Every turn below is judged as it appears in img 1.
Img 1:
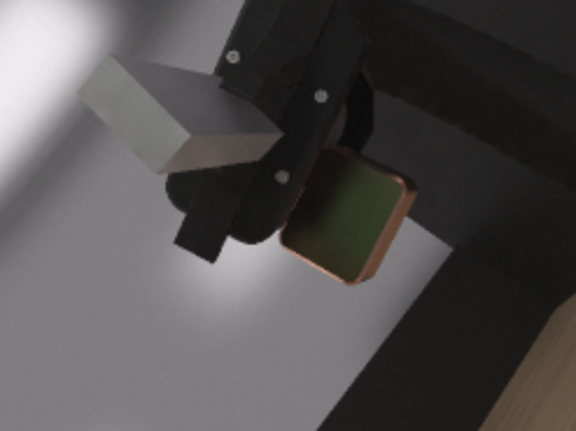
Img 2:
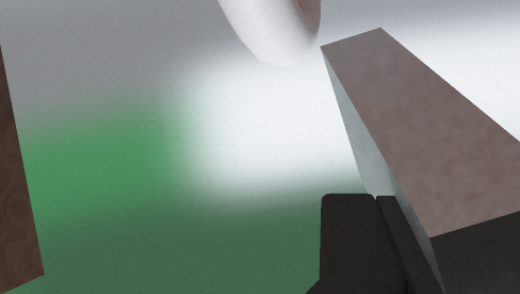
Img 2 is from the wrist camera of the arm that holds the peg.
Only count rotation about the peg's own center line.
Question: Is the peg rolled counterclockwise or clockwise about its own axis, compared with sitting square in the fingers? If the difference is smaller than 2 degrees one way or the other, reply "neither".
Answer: clockwise
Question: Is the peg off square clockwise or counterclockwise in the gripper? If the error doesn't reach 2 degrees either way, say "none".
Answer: clockwise
